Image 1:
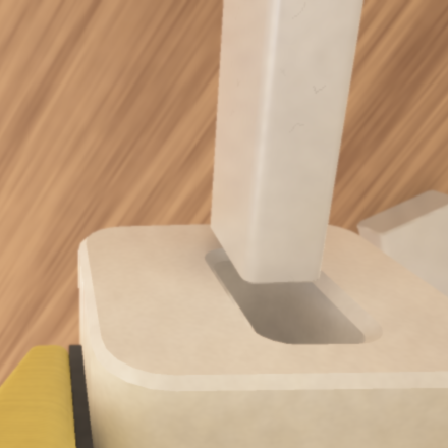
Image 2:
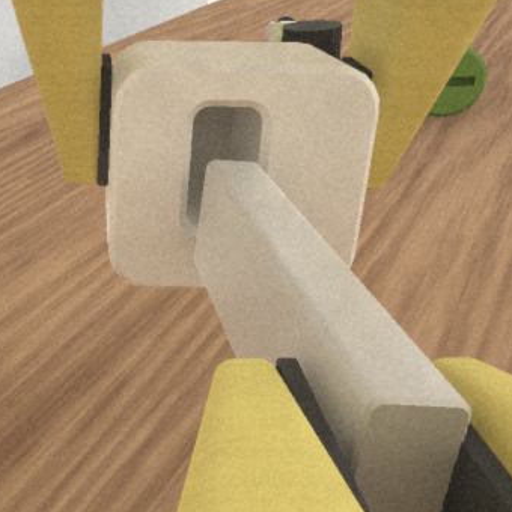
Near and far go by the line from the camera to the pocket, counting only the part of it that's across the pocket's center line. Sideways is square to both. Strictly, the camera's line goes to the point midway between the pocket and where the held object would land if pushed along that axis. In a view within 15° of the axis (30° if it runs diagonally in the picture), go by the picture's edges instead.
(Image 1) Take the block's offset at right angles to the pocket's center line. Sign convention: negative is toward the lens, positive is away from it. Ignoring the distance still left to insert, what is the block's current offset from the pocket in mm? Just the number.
6
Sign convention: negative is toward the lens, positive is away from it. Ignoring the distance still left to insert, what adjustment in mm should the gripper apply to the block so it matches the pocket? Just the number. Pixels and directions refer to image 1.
-6
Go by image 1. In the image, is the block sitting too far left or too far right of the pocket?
Left
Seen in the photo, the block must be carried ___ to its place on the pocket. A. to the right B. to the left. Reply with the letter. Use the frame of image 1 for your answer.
A
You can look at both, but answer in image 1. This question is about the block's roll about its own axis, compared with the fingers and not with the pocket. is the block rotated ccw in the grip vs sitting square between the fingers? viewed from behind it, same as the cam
no
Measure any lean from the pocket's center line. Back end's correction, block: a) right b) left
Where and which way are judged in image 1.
a
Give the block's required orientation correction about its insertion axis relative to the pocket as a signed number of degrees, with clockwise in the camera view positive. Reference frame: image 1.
-3°
